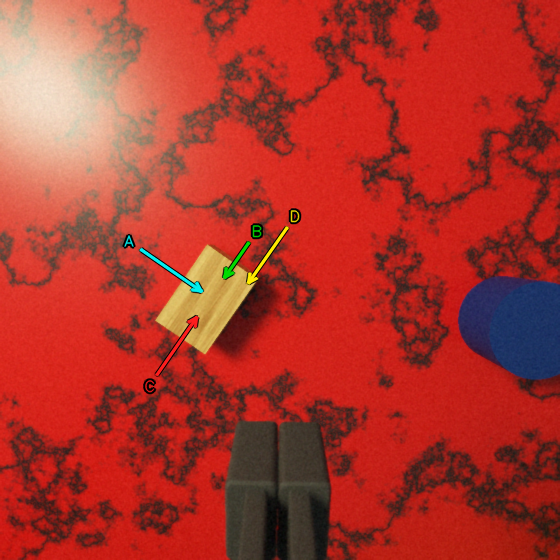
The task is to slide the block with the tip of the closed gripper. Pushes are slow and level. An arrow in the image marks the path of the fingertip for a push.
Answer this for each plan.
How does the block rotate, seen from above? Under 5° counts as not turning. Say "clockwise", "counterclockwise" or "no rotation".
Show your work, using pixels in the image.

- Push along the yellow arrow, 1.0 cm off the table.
Center of mass: [209, 297]
Path: [286, 227] to [248, 282]
Looking along the push, its line passes 1.8 cm left of the center of mass.
Pushing on the left turns it clockwise.
Answer: clockwise
